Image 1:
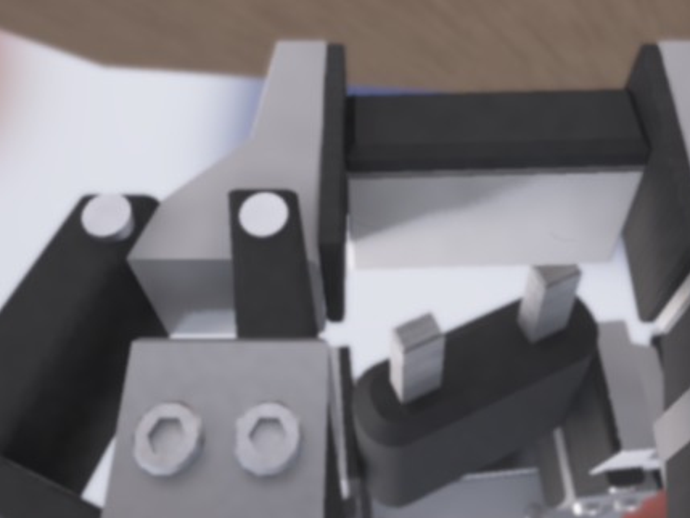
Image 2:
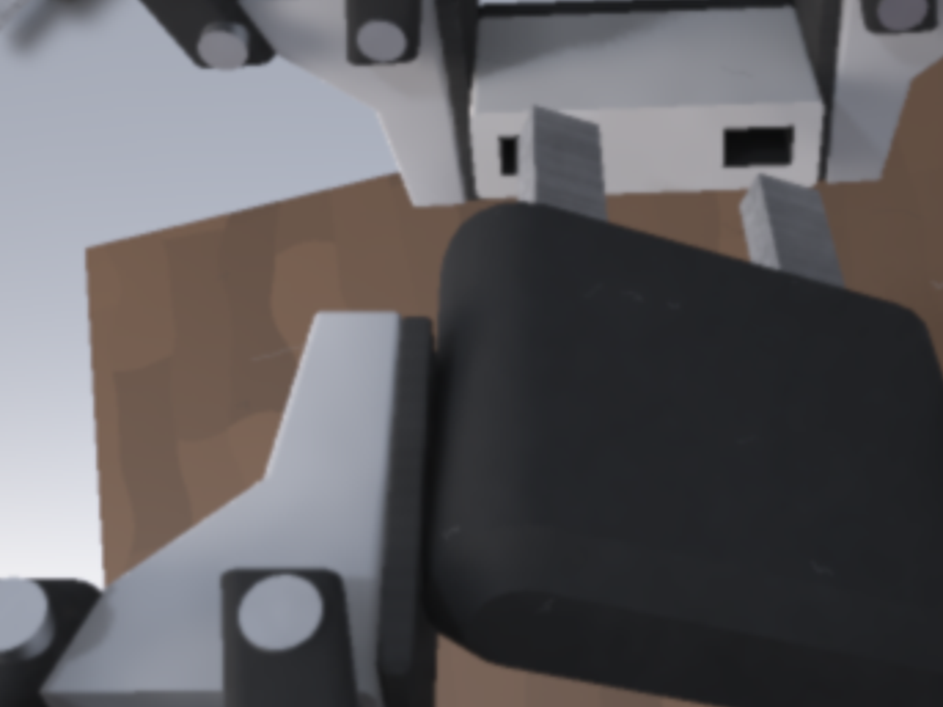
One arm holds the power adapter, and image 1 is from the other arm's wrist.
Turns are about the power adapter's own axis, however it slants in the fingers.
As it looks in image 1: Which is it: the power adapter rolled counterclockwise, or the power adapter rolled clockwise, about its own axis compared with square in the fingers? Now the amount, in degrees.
counterclockwise, 19°
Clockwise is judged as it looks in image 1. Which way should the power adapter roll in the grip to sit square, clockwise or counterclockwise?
clockwise
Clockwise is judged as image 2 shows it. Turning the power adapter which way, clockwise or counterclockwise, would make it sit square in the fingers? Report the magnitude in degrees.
counterclockwise, 19°
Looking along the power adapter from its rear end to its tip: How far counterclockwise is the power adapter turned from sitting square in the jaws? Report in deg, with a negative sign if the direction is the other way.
-19
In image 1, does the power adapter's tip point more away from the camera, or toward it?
toward
